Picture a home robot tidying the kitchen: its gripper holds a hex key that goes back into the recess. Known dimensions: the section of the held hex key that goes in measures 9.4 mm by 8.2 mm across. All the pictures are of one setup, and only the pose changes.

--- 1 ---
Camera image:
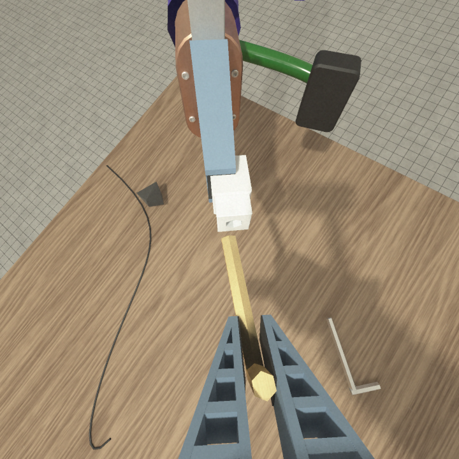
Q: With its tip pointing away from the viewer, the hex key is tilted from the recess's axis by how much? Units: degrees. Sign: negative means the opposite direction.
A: 0
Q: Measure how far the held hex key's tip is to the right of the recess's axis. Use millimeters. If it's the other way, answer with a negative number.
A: -4
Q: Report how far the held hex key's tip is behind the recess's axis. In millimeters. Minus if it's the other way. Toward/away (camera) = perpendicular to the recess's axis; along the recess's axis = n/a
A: 9

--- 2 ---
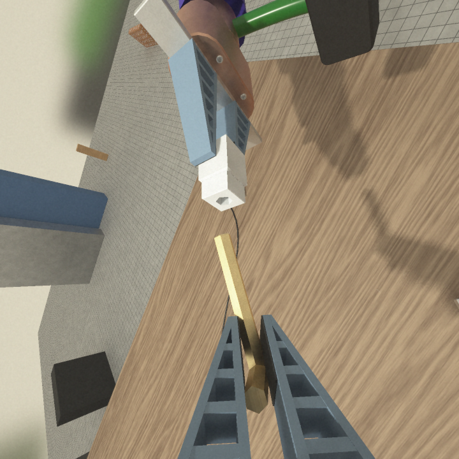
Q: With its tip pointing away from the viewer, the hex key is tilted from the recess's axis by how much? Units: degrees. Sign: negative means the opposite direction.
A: -10
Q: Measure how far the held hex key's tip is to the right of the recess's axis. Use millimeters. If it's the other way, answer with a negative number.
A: -2
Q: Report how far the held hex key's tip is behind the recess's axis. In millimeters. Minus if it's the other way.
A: -3

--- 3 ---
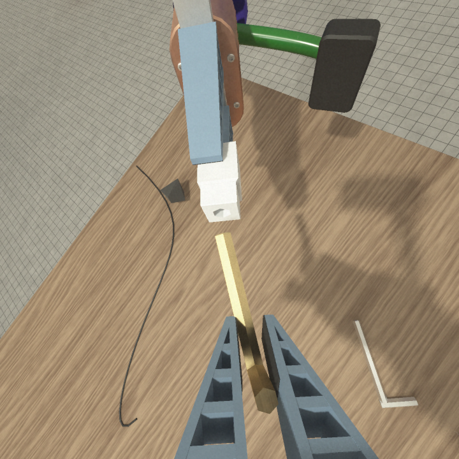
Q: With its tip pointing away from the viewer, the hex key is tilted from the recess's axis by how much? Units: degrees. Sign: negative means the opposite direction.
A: -16
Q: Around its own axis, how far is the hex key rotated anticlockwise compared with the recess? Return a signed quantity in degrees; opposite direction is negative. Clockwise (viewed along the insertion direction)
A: -9
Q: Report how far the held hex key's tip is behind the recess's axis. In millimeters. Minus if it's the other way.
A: 2

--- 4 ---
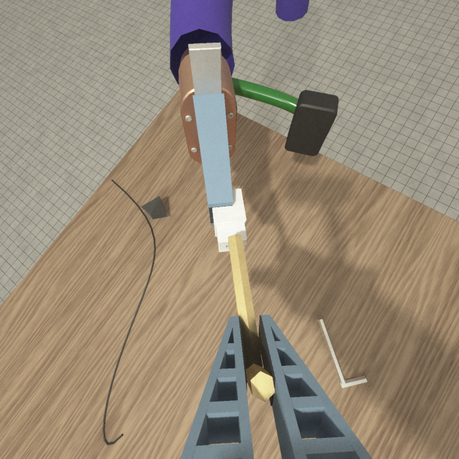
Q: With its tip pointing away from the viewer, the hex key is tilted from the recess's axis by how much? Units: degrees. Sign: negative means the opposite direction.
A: 0
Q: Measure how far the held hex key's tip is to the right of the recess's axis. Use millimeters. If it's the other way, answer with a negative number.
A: 2
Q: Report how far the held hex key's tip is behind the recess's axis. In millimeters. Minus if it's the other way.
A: -21

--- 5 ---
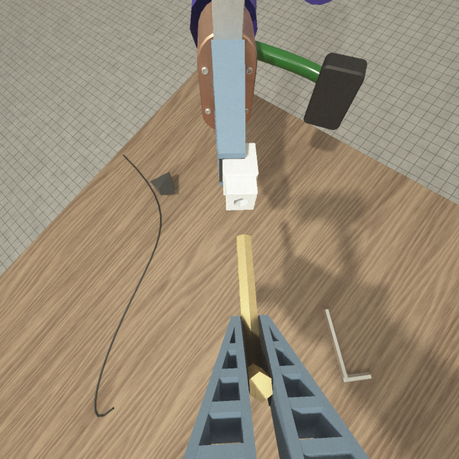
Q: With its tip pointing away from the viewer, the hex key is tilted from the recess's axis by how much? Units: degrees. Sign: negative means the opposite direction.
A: 0
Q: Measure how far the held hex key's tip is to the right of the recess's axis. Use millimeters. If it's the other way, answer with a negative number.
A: 0
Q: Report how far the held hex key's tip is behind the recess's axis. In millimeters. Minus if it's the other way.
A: 0

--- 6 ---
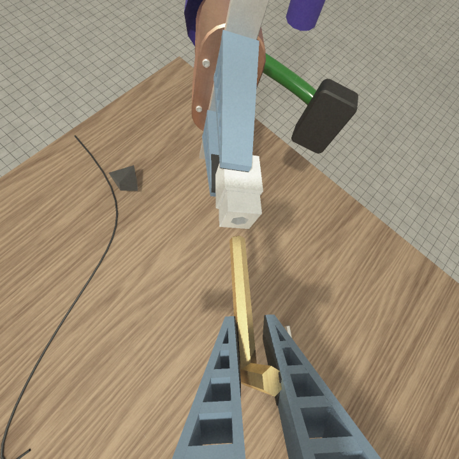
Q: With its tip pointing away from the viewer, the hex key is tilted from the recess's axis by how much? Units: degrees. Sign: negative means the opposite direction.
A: 3
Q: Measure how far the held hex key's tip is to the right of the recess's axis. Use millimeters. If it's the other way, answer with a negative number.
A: -2
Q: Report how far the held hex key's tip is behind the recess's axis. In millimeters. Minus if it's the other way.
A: 13

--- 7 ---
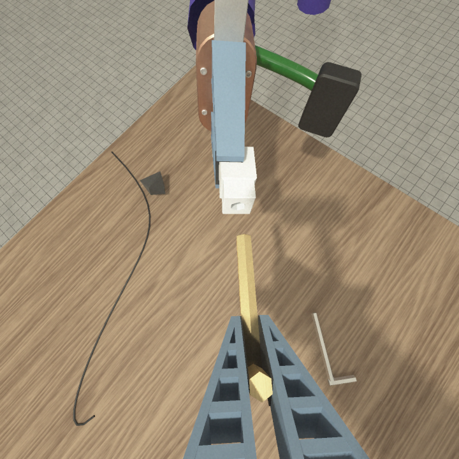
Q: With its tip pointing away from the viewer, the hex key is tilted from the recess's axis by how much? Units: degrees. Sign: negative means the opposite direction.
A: 0
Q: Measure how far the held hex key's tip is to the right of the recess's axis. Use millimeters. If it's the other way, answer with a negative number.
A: 2
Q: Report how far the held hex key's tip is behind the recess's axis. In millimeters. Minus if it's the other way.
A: 1

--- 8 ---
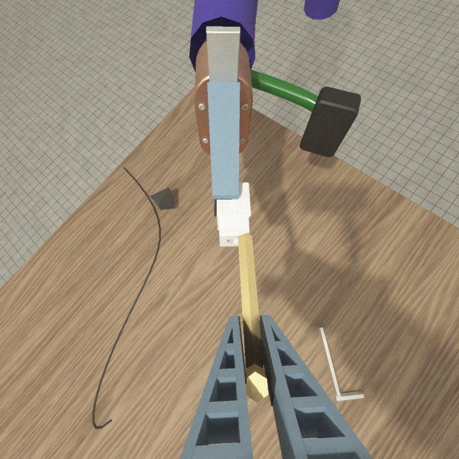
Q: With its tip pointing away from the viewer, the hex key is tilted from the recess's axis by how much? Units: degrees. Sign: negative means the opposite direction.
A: 0
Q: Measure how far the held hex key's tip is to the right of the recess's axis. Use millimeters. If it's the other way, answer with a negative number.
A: 7
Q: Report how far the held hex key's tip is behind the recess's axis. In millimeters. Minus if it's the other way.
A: -14
